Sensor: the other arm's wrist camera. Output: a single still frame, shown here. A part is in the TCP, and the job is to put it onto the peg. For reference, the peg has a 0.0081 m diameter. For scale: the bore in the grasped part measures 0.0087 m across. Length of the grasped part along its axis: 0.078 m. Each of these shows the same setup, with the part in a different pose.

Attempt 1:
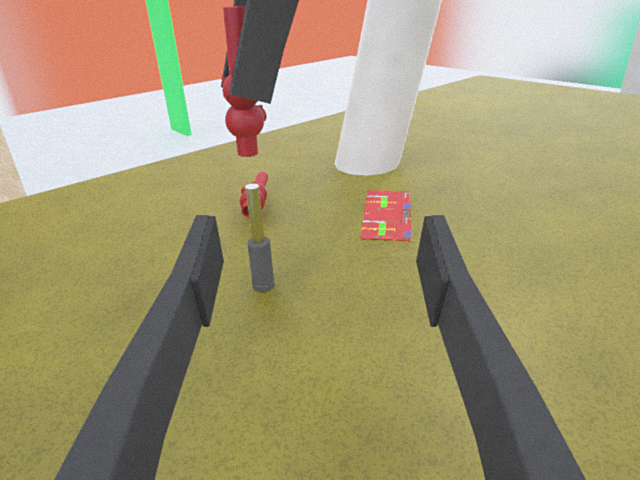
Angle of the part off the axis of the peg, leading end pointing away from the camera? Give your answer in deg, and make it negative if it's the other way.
0
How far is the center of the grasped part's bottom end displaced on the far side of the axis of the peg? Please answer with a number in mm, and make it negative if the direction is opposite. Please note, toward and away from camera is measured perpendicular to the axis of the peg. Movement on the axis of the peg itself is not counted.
0.2
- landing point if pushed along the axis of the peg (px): [251, 186]
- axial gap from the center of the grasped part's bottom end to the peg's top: 20.6 mm

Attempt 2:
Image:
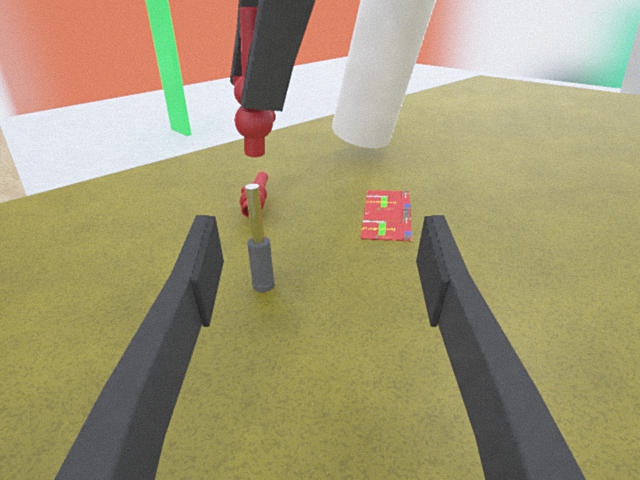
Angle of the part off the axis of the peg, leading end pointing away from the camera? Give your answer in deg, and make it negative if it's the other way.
5
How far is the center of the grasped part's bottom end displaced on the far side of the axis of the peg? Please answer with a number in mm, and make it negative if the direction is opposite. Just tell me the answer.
1.0
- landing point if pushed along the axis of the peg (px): [258, 185]
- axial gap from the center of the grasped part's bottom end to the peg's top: 20.3 mm

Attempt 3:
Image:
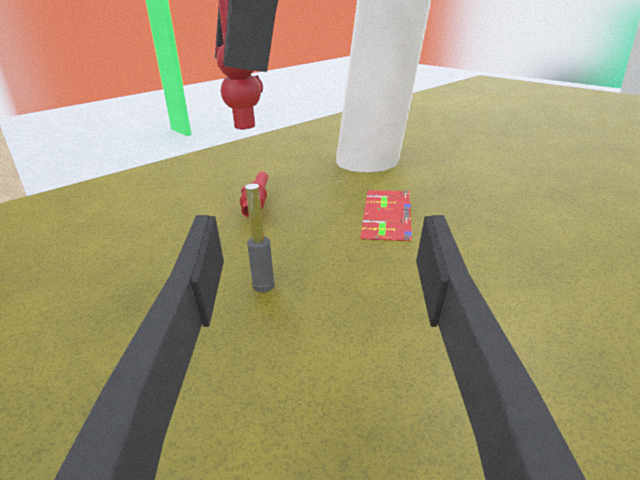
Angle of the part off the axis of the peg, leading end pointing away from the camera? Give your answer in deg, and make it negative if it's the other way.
0
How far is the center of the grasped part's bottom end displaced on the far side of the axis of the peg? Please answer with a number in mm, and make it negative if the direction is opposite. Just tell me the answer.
0.0
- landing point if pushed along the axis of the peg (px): [252, 186]
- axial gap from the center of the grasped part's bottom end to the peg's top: 36.7 mm

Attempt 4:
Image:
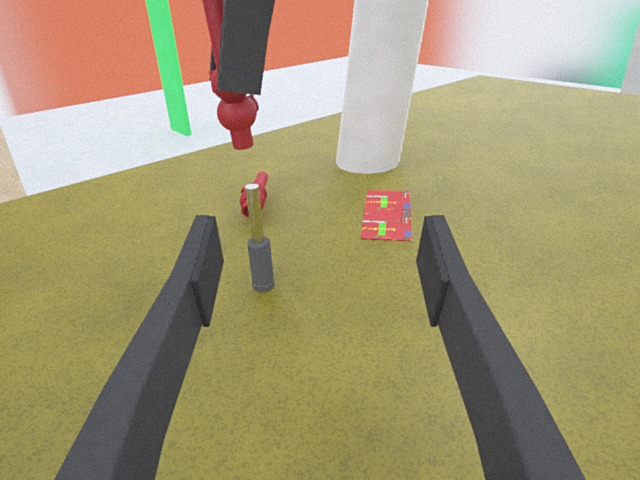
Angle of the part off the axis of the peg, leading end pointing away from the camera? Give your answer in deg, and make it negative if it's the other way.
4
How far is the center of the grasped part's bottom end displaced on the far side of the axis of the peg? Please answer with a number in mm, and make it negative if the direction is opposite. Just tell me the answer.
-0.1
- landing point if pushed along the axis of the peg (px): [248, 186]
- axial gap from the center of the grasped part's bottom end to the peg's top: 25.7 mm

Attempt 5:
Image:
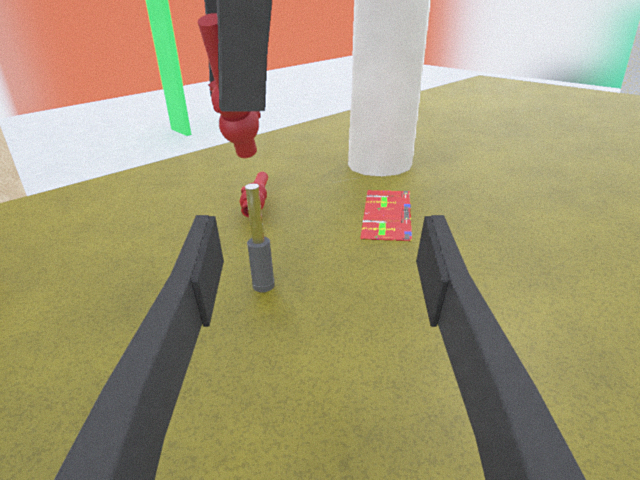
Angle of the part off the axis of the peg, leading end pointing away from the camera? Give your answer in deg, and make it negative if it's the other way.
21
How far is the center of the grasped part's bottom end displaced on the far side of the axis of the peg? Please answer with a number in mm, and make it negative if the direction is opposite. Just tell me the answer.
-2.5
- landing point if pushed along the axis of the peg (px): [251, 188]
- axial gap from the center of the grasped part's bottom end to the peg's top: 22.8 mm

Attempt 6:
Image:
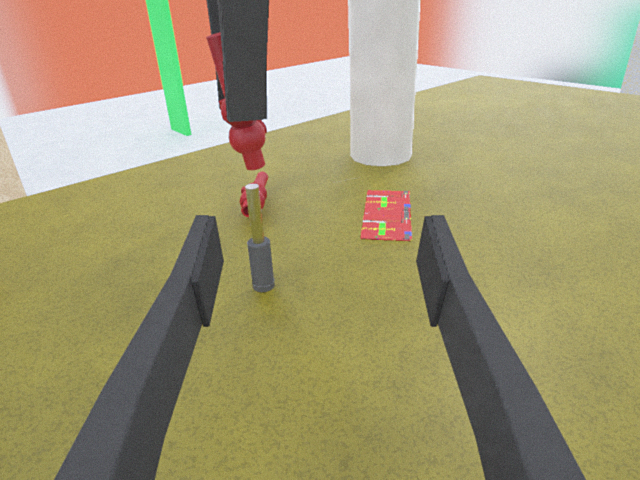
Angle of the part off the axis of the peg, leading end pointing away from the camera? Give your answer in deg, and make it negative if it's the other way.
2
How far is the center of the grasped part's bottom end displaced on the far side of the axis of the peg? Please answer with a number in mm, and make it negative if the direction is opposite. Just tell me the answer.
10.7
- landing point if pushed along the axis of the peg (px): [257, 179]
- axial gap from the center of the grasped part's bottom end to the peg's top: 8.6 mm

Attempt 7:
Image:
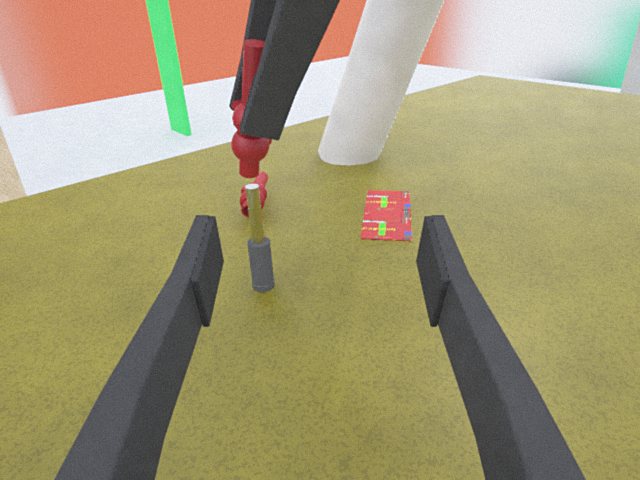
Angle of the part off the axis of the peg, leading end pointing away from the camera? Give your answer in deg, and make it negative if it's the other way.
12
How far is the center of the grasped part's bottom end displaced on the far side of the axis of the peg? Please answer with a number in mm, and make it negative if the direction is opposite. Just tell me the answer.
5.4
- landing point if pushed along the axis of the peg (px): [250, 183]
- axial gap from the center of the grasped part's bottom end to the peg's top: 6.5 mm

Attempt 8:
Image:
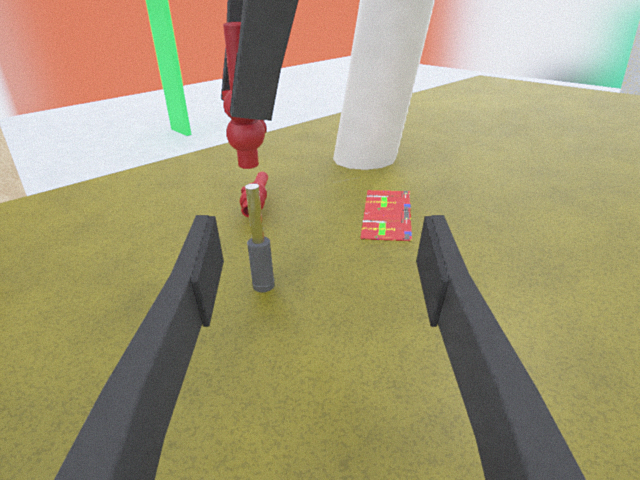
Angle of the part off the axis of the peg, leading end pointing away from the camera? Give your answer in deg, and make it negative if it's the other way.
4
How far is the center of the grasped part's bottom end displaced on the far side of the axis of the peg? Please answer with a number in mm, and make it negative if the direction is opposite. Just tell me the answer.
1.2
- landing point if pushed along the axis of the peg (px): [251, 185]
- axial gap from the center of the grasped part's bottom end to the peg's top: 13.3 mm
